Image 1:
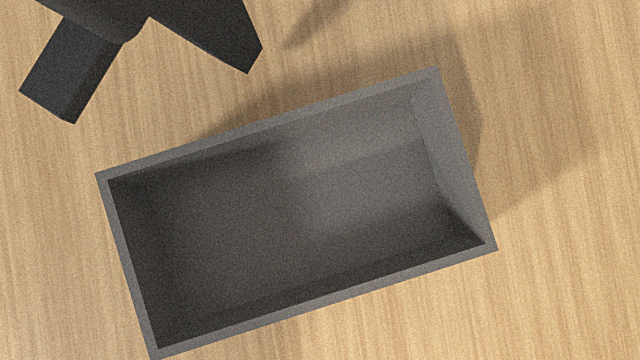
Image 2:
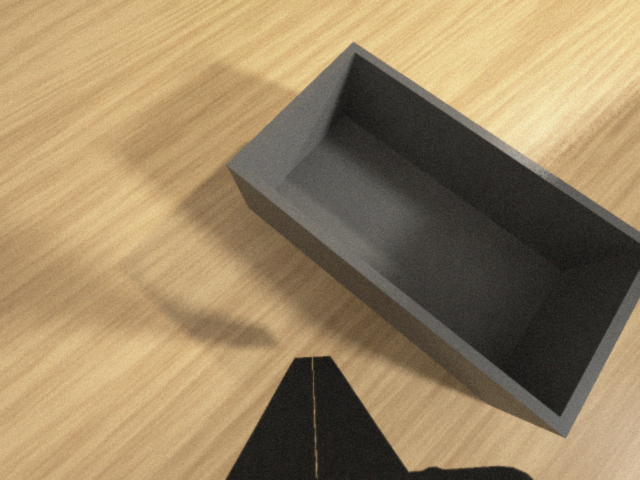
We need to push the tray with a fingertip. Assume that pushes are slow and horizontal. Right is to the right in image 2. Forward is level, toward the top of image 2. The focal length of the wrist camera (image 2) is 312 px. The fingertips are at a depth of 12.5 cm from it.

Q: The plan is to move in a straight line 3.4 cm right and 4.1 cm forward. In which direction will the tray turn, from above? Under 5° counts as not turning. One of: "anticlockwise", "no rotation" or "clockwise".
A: no rotation

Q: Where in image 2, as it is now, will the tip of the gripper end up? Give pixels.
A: [390, 264]

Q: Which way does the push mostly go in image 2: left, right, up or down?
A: up

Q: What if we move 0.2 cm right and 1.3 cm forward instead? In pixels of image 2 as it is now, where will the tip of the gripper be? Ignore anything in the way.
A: [318, 328]

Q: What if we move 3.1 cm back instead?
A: [312, 451]
